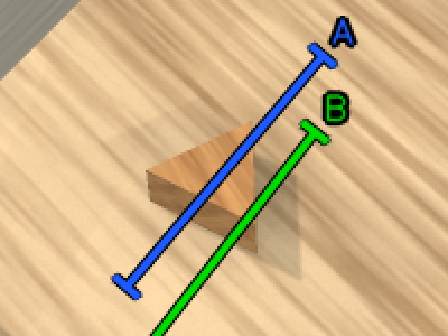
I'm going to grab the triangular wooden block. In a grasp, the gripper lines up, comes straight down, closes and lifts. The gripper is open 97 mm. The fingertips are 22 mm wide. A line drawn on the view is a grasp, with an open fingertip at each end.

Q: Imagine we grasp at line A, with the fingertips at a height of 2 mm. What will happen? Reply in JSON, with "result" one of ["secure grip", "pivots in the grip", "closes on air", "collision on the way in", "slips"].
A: {"result": "secure grip"}
